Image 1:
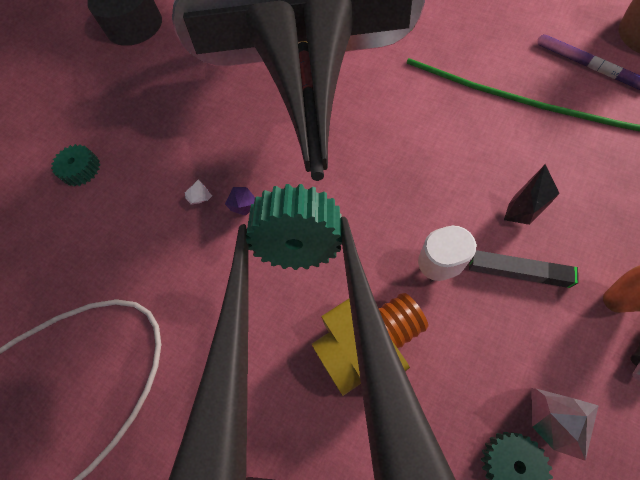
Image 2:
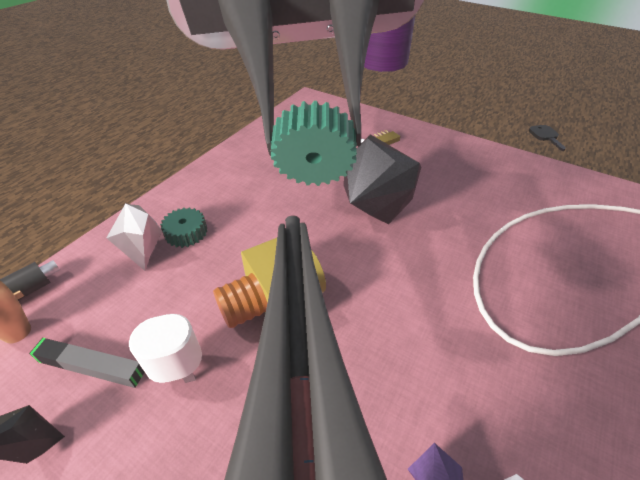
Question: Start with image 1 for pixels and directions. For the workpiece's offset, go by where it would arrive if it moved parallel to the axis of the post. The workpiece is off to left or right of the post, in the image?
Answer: Left
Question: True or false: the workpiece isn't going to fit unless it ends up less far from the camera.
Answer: False
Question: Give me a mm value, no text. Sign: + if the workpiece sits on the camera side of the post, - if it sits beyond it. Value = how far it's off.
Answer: 6.3
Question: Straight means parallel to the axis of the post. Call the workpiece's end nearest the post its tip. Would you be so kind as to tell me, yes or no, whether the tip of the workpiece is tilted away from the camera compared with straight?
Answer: Yes
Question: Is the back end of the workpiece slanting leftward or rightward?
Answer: It slants leftward.
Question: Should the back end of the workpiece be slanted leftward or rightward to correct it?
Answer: It should be slanted rightward.
